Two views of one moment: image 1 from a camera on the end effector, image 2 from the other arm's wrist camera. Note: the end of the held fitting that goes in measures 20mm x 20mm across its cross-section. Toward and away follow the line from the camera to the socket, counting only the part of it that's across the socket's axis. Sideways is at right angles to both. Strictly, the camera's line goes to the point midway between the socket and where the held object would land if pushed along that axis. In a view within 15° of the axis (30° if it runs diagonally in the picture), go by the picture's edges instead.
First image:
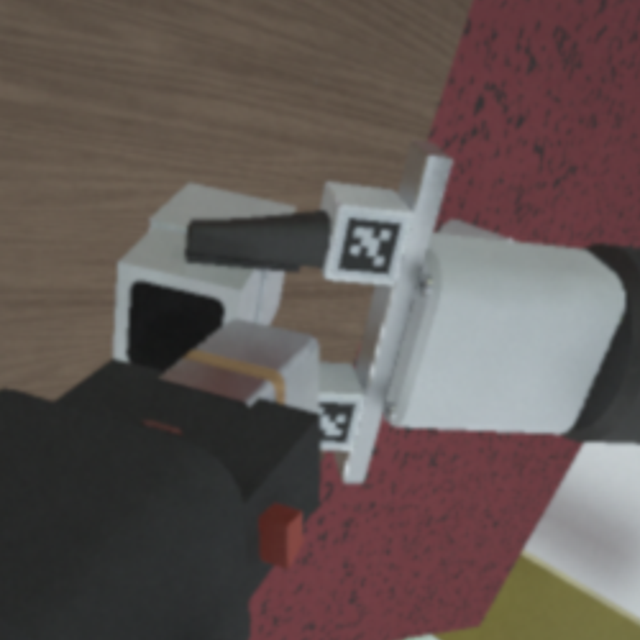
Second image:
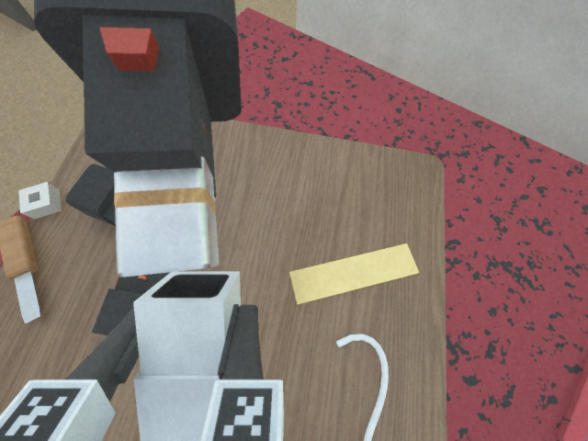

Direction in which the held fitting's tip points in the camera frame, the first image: [0.45, -0.51, 0.74]
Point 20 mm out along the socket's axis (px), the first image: (144, 375)
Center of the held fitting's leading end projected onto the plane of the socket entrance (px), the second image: (179, 322)
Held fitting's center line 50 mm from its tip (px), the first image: (122, 520)
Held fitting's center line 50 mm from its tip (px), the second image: (165, 85)

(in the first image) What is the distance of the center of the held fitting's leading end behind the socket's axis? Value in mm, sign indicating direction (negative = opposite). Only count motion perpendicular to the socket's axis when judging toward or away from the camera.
-12.5

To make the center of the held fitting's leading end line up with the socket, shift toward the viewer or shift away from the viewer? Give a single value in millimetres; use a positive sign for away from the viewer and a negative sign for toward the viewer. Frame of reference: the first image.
12.5
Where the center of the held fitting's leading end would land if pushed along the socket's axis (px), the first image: (287, 339)
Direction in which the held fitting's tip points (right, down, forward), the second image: [0.10, 0.99, -0.11]

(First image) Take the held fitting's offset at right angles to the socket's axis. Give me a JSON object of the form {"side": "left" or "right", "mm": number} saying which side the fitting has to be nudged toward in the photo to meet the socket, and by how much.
{"side": "left", "mm": 22.1}
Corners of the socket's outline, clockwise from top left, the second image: (147, 298), (175, 274), (230, 274), (216, 298)

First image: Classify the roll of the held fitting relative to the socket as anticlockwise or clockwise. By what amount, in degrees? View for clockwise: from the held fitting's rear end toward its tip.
Anticlockwise, 10°

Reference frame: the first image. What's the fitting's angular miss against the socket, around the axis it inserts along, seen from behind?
10 degrees counterclockwise
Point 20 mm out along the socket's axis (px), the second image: (190, 228)
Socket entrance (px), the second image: (193, 284)
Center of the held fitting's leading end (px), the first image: (275, 369)
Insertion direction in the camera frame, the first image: [0.16, -0.51, 0.84]
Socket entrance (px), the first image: (174, 332)
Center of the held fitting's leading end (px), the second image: (175, 271)

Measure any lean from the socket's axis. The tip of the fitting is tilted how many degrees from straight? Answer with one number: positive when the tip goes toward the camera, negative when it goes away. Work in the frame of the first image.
+11°

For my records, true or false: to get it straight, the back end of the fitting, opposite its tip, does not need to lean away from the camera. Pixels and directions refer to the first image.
True
